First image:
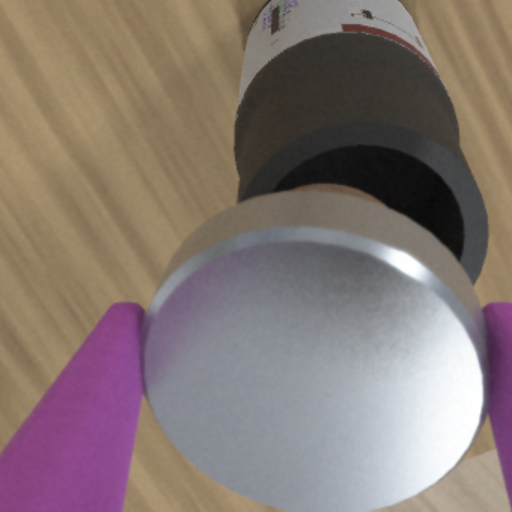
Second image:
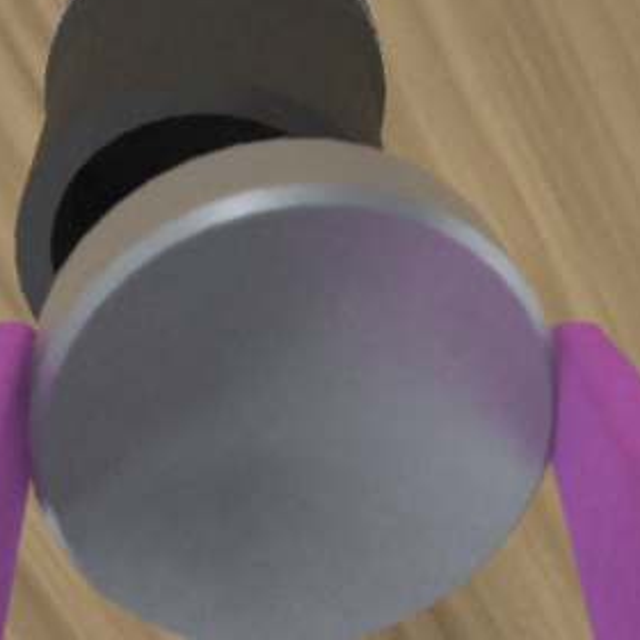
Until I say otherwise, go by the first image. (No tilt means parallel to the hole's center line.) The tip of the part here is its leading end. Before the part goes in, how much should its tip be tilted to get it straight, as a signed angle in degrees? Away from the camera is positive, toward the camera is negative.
+2°
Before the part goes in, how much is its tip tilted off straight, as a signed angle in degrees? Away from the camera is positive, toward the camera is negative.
-2°
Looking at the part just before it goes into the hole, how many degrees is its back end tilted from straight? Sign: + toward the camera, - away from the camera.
-2°
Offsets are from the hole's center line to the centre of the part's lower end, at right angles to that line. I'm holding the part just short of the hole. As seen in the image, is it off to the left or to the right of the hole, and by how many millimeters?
To the left, 4.4 mm
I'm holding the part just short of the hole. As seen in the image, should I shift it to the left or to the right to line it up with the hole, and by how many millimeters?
To the right, 4.4 mm
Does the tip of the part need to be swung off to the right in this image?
No.
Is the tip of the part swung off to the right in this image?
Yes.
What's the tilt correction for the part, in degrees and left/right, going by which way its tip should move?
8° left
